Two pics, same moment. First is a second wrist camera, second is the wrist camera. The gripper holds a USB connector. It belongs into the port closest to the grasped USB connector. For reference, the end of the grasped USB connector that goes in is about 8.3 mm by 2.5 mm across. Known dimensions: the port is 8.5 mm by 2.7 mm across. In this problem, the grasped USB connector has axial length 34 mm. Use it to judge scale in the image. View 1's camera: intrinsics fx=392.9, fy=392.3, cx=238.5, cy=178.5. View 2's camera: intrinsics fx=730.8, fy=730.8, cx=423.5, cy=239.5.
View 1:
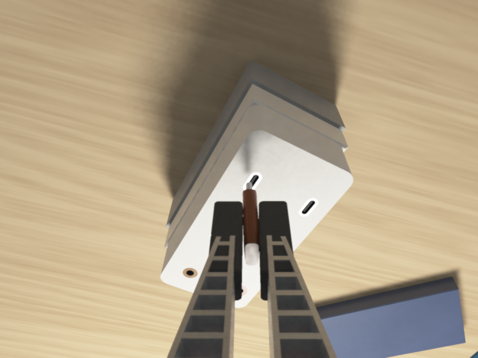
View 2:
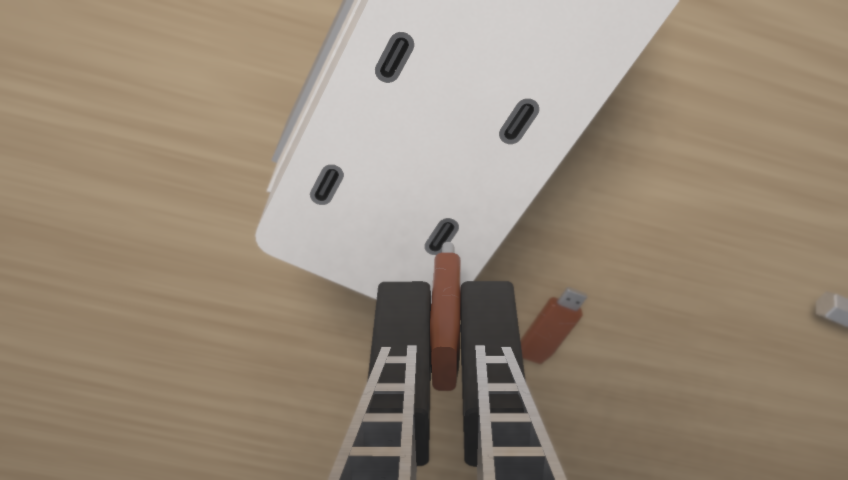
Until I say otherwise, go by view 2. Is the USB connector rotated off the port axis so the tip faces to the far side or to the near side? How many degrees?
2 degrees to the far side
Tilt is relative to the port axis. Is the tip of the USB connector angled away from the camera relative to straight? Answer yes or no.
yes
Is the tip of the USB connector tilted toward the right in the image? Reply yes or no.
yes
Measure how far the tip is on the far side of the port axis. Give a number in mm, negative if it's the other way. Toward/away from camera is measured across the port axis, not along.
1
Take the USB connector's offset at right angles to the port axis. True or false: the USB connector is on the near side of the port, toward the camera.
False
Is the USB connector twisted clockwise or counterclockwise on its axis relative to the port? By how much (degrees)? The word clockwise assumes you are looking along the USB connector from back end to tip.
29 degrees counterclockwise
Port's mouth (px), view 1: (252, 182)
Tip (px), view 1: (248, 189)
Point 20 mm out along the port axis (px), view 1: (252, 214)
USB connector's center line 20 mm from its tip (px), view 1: (250, 225)
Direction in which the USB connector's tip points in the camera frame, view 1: [-0.01, -0.60, 0.80]
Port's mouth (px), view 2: (441, 236)
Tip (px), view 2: (448, 257)
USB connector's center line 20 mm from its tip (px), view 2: (446, 318)
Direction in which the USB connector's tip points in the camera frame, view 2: [0.05, -0.55, 0.83]
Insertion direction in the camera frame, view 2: [0.02, -0.58, 0.82]
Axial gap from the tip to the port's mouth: 6 mm
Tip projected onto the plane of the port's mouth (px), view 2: (448, 240)
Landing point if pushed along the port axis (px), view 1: (248, 180)
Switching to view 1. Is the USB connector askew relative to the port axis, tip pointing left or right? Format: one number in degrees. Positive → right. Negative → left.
-2
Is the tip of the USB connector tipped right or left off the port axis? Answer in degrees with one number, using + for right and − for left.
-2
